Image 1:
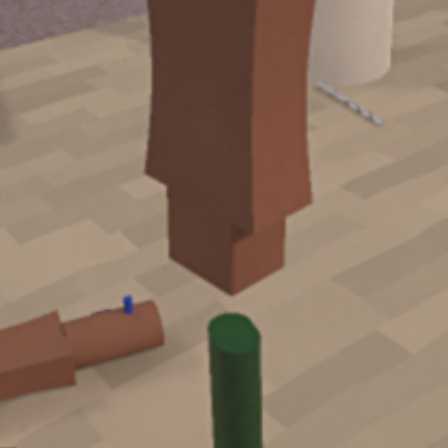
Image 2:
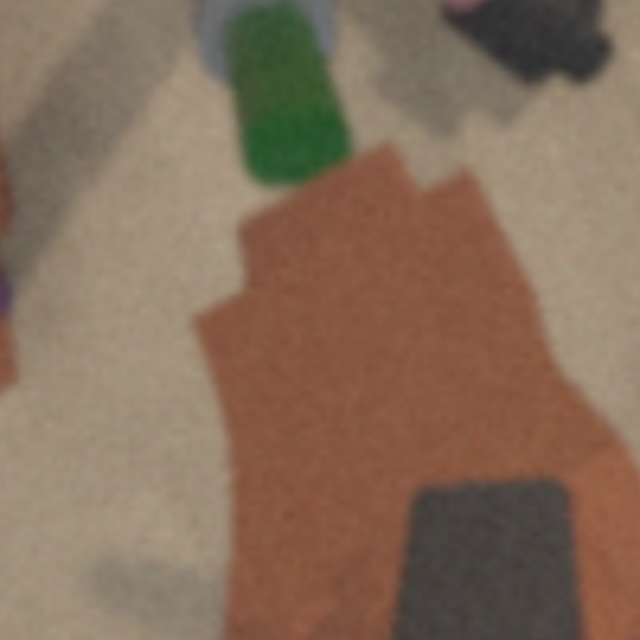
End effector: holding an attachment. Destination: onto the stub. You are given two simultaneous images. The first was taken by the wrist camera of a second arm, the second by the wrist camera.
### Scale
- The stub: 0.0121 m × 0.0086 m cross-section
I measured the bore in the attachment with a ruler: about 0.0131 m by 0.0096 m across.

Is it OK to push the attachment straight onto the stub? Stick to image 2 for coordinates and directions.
No. Swing the attachment's tail end 2 deg to the far side, pivoting on its leading end. Roll it 20 deg clockwise, as seen from its tail end. Shift the attachment 2.1 mm left and 2.3 mm to the near side. Then guide it straight on.
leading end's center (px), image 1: (226, 262)
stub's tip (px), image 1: (234, 332)
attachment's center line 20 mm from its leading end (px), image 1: (226, 161)
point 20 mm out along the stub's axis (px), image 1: (231, 242)
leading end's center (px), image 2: (343, 236)
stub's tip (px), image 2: (297, 149)
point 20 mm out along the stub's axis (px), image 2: (319, 230)
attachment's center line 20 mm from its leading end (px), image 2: (374, 332)
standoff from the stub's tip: 17.9 mm
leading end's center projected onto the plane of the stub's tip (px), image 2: (321, 162)
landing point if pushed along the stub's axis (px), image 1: (229, 342)
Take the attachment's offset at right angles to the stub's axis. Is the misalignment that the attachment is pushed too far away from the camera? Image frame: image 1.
No
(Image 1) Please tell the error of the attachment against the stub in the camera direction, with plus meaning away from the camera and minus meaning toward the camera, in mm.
-2.9 mm
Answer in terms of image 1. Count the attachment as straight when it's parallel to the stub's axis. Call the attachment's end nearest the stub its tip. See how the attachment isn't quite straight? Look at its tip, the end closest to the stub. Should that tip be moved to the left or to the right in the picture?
Right
